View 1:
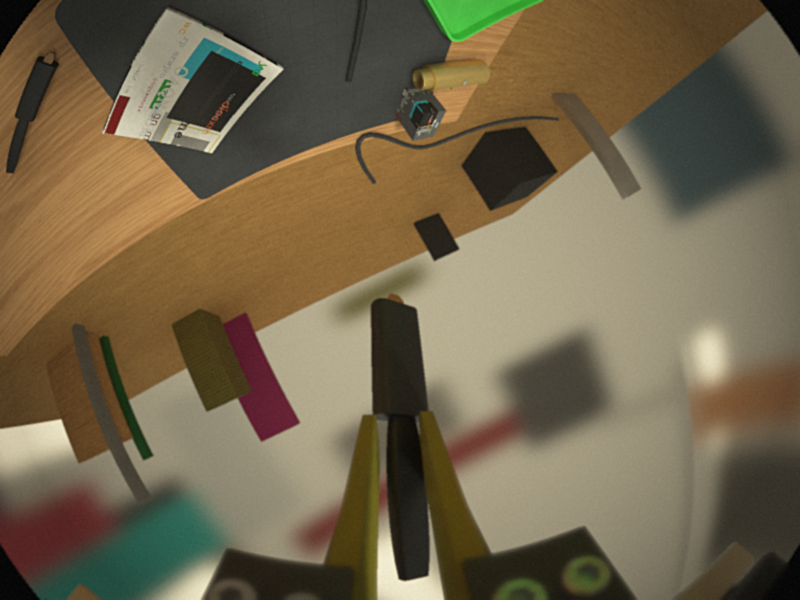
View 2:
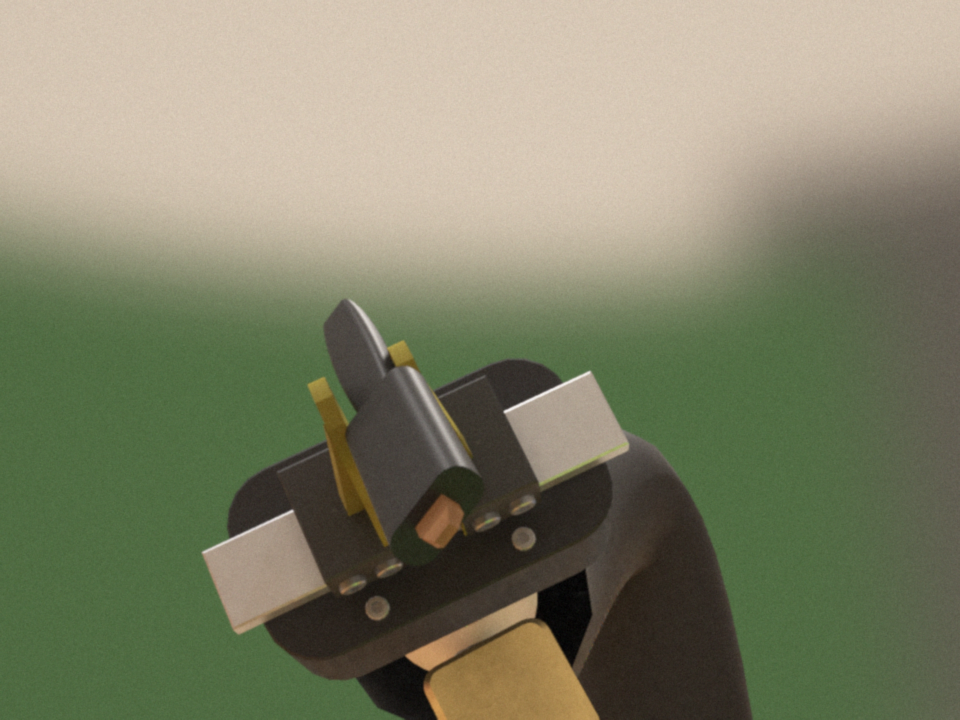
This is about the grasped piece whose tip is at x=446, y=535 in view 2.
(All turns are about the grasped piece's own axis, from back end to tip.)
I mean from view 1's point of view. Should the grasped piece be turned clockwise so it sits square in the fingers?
no
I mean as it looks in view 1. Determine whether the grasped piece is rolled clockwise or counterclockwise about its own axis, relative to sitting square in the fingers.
clockwise
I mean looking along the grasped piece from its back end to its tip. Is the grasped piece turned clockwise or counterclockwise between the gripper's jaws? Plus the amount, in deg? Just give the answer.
clockwise, 30.7°
